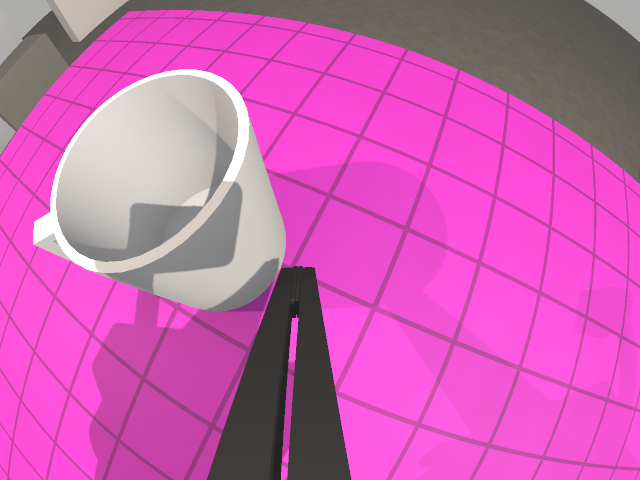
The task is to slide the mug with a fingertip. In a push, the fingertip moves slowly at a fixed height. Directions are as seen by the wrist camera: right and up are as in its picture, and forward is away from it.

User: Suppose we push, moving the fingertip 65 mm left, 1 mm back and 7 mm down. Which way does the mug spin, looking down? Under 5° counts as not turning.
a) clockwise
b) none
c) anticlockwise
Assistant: a

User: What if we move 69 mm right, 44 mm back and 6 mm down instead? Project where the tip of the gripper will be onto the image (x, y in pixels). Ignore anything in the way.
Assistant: (517, 305)

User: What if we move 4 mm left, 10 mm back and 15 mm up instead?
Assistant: (285, 236)

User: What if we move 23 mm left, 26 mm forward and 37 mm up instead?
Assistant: (256, 193)

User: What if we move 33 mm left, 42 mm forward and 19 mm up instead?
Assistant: (245, 230)

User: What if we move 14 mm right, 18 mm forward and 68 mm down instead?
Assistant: (331, 401)

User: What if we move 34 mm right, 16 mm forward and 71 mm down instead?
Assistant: (369, 407)

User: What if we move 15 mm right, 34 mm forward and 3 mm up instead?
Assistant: (332, 261)
